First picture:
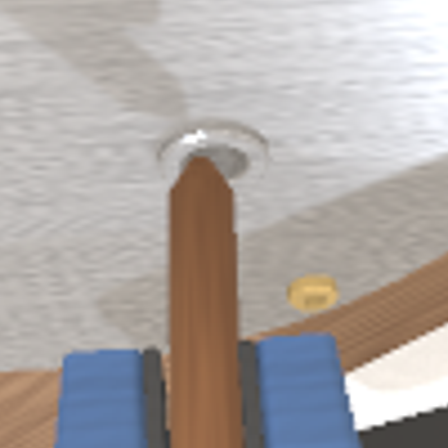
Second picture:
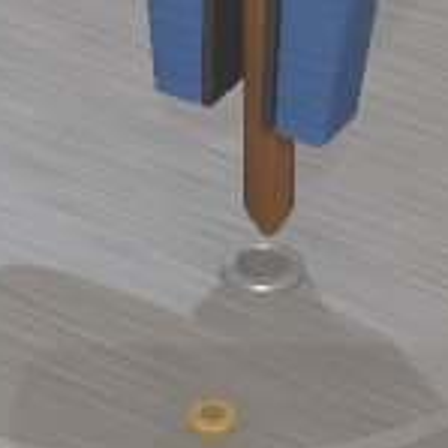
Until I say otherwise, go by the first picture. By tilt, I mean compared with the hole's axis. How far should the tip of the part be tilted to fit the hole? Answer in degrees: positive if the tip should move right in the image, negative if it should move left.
-2.5°
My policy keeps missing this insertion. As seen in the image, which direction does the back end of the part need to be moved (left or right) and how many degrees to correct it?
Right, 2.5 degrees
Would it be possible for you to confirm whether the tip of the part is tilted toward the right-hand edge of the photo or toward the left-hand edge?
It is tilted toward the right-hand edge.
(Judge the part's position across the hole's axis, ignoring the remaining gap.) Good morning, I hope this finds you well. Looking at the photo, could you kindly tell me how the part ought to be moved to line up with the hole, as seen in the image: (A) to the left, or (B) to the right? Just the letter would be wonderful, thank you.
B
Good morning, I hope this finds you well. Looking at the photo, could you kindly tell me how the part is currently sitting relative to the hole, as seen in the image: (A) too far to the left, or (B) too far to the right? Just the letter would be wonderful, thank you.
A
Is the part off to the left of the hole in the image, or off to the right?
It's off to the left.
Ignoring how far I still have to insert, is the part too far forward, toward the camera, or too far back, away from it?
It's too far forward.
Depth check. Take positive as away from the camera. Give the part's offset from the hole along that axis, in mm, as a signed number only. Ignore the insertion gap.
-4
